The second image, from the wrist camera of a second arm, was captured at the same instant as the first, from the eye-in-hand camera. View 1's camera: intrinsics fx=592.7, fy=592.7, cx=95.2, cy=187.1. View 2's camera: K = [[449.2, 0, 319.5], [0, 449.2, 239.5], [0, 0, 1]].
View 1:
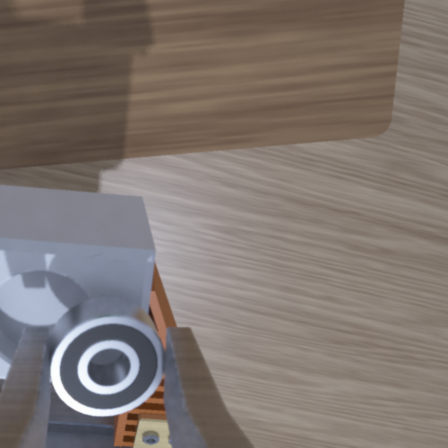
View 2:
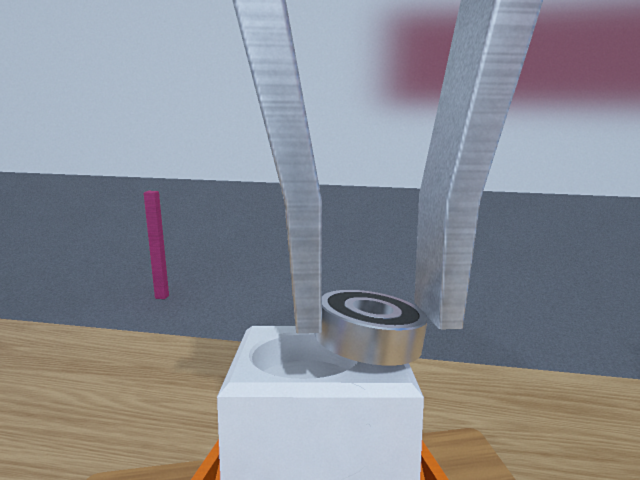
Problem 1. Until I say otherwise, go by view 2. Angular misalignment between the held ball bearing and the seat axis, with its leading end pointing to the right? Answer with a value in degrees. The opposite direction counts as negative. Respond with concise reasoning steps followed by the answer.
Leading end at (367, 339)
10 mm back along its center line: (374, 296)
If it were straight, that would be at (368, 296)
The difference has a component of 6.2 px to the right
At about 4.62 px/mm, that's 6.2 / 4.62 = 1.3 mm
Its back end leans asin(1.3 / 10) = 7° that way, so its leading end points to the left
Final answer: -7
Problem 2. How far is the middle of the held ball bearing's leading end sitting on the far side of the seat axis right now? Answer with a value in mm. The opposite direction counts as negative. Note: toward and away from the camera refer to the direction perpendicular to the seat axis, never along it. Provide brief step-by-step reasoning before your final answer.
View 2: leading end at (367, 339), seat at (305, 352)
View 1: leading end at (103, 346), seat at (40, 322)
Let g be the gap along the axis, d the offset away from view 2's camera, and s the offset to the right in view 2
s ≈ 14.0 mm
In view 2 it looks 2.5 mm out along the axis: 0.91 g + 0.41 d - 0.03 s = 2.5
In view 1 it looks 2.8 mm out along the axis: 0.5 g - 0.87 d - 0.05 s = 2.8
Solving: g = 4.0 mm, d = -1.7 mm
Final answer: -1.7
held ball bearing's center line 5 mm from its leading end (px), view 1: (106, 360)
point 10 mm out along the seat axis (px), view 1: (36, 347)
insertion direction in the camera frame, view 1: [0.00, -0.28, 0.96]
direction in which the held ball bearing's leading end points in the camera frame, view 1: [-0.13, -0.30, 0.94]
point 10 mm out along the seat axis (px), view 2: (305, 310)
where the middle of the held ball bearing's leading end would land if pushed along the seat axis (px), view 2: (367, 356)
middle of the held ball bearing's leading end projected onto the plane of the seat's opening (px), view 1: (103, 336)
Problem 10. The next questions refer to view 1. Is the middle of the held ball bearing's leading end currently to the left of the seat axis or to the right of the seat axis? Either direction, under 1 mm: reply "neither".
right
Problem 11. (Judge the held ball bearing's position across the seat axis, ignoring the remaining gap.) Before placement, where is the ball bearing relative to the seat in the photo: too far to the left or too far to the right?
It's too far to the right.
